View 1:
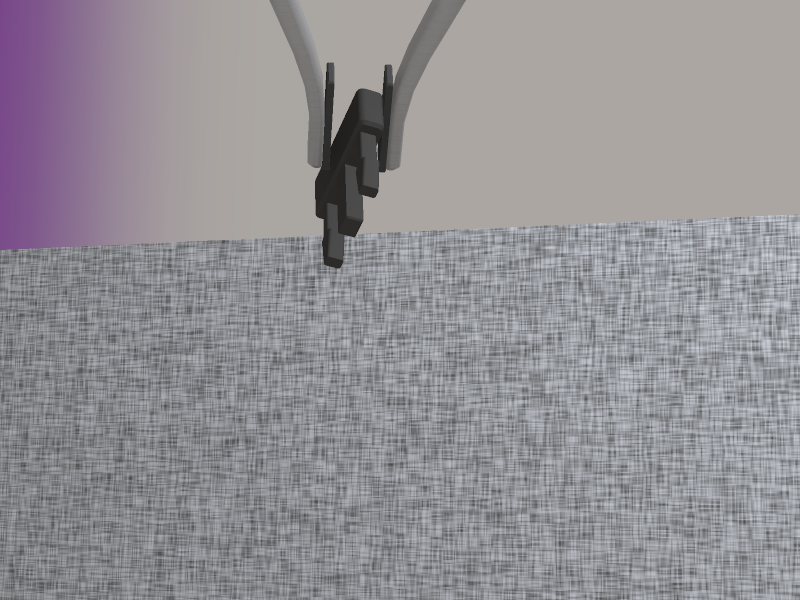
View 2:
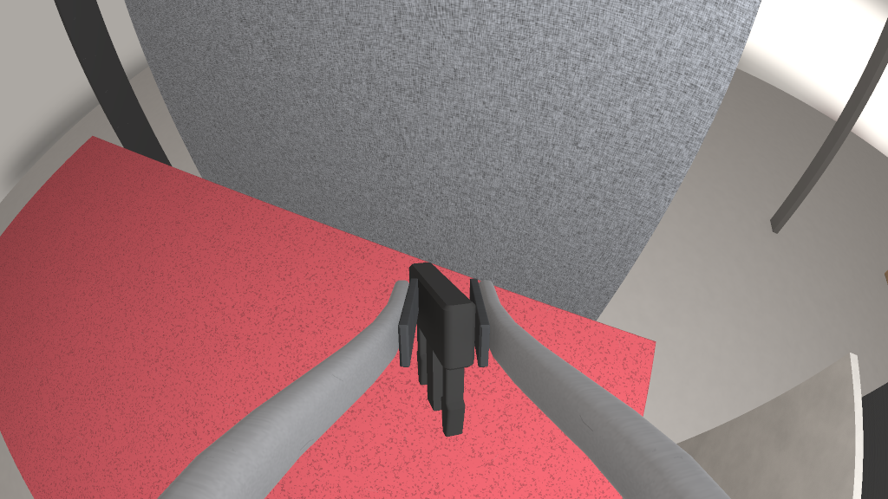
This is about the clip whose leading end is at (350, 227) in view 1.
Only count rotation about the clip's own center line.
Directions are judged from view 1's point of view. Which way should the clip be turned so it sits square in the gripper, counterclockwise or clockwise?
Counterclockwise
